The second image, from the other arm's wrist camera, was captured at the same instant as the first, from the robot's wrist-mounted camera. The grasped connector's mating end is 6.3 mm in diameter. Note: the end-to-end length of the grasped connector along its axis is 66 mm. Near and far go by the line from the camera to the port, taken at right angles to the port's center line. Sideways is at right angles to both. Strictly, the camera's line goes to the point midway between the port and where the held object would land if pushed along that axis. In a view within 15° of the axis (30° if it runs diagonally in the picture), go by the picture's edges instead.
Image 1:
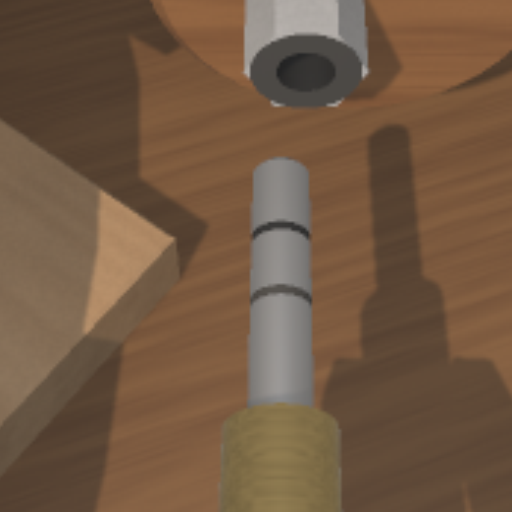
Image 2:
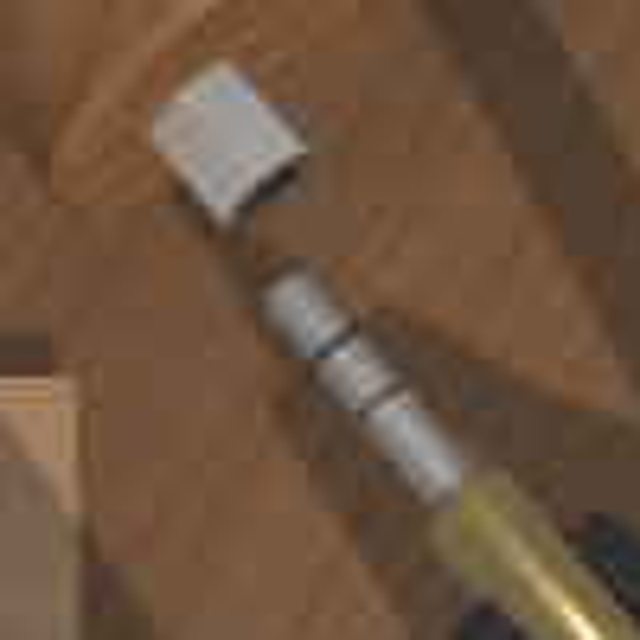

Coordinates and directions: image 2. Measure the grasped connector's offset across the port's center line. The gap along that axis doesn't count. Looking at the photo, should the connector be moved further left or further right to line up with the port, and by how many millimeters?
Further right, 5.9 mm
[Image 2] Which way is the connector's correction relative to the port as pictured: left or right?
Right
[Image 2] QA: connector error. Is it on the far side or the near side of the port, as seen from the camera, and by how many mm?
Far side, 6.6 mm
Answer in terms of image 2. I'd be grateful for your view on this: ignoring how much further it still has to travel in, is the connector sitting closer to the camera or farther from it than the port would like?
farther
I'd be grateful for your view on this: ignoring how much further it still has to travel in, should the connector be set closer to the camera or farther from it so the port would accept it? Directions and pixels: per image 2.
closer
